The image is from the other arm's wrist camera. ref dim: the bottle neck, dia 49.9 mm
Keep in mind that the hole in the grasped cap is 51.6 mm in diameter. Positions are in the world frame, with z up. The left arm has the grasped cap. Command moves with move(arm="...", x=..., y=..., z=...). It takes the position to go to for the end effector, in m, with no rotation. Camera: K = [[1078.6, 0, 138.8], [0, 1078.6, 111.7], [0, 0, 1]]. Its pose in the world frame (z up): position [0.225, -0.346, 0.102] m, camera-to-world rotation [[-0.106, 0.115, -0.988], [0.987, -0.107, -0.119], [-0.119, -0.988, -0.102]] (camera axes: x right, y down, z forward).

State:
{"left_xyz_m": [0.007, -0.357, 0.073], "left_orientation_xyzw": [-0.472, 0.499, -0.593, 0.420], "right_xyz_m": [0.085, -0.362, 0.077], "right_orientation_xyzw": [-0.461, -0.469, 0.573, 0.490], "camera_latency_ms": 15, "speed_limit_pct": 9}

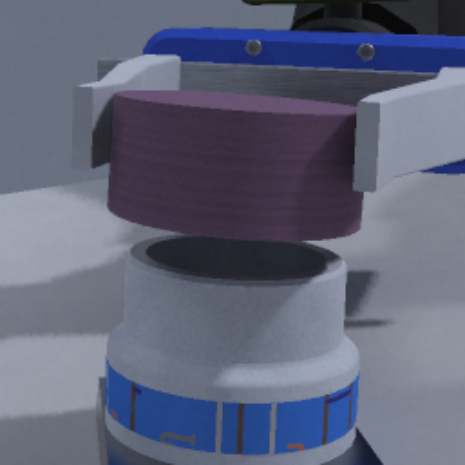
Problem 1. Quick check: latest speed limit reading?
9%
